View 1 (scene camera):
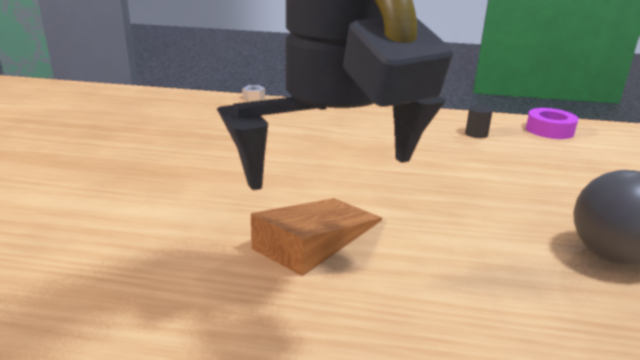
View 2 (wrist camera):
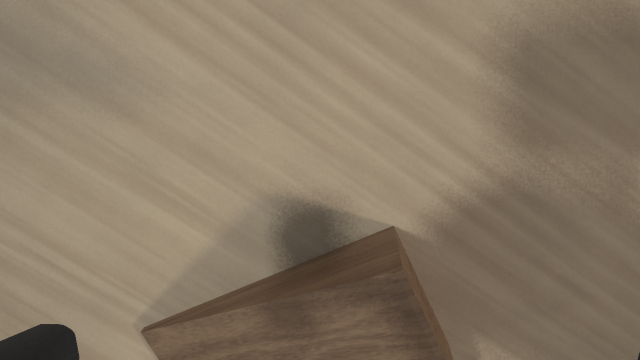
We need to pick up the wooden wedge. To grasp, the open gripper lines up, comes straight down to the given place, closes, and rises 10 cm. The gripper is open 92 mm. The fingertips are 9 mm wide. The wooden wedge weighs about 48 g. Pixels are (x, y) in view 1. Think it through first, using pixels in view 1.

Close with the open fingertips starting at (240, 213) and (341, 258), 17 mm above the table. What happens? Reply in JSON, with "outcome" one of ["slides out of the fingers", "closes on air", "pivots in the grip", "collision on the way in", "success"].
Way in: clear.
The fingers overlap it by 11 mm from their tips.
Width at the pads: 48 mm
Once gripped, the pads press on it head-on.
Weight: about 48 g
Center of mass: (309, 229), 24 mm horizontally from the middle of where it's gripped
The pads can hold that.
Answer: {"outcome": "success"}
